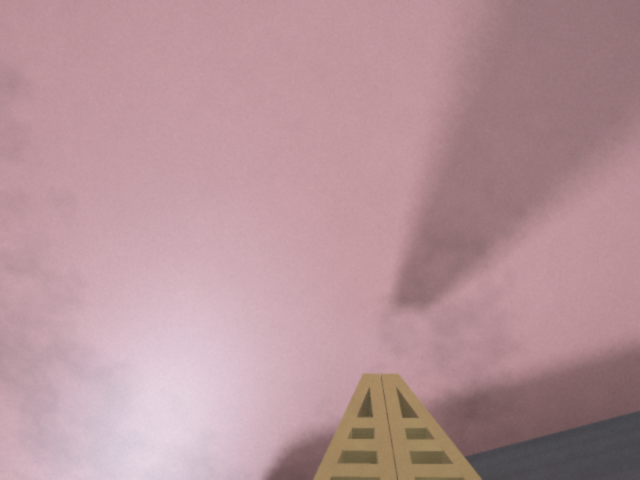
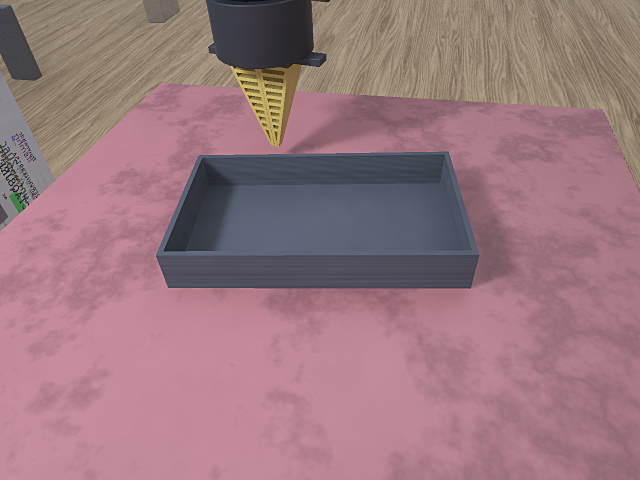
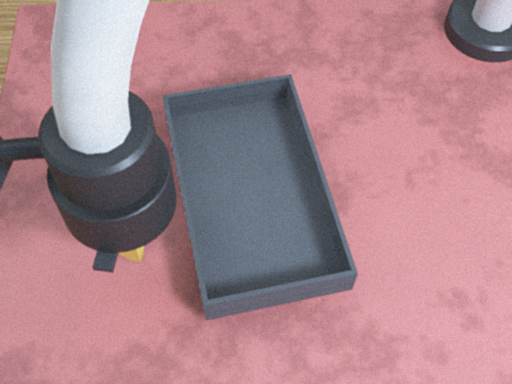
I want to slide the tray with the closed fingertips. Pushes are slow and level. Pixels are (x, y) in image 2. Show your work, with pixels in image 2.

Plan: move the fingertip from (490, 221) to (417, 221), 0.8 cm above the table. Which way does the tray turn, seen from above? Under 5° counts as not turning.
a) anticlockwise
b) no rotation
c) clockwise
Center of mass: (319, 221)
Looking along the push, its line passes 0.1 cm right of the center of mass.
That leaves almost no lever to turn it.
Answer: b
